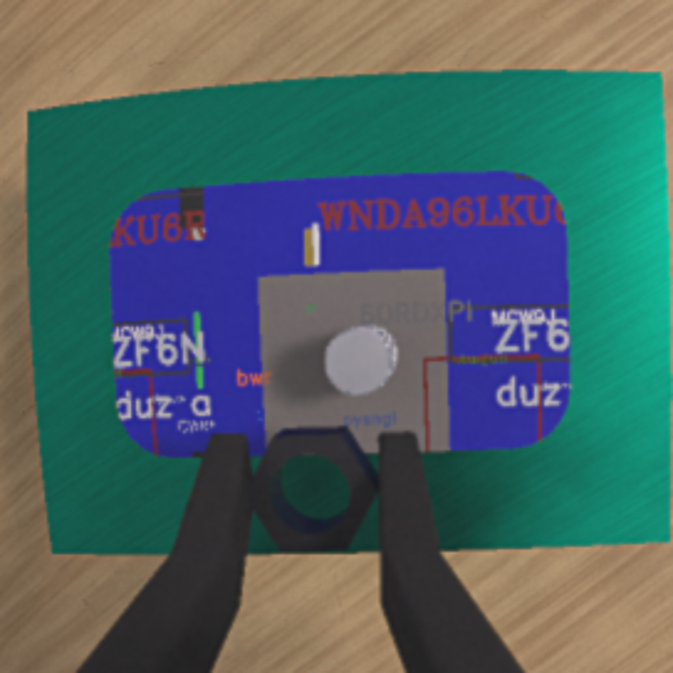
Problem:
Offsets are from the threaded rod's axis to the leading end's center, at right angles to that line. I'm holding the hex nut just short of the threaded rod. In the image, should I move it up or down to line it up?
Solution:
up
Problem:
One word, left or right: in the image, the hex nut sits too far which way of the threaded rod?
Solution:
left
